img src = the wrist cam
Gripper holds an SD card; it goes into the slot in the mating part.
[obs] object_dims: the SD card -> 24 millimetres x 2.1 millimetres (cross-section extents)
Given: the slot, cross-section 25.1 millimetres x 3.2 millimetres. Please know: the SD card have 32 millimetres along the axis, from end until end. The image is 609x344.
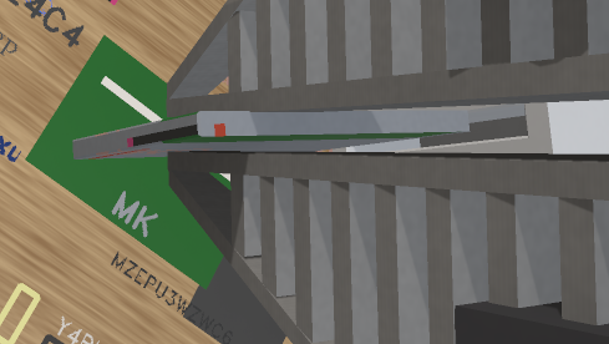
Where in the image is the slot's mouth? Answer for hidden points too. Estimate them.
(425,133)
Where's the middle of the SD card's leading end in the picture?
(378,133)
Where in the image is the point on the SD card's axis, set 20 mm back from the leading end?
(230,136)
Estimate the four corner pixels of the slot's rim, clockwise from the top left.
(346,131), (522,104), (525,135), (348,155)
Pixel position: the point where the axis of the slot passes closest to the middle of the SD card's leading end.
(378,133)
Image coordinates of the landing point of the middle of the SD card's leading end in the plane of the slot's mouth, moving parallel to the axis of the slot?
(426,132)
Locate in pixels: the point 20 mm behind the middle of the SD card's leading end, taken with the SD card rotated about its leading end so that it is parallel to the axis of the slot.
(230,136)
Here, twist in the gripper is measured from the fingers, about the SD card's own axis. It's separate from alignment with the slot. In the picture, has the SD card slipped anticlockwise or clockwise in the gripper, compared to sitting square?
anticlockwise
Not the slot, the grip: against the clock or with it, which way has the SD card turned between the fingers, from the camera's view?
against
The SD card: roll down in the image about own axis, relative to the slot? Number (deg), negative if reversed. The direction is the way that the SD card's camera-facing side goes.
0.0
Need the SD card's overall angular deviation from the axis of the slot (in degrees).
0.1
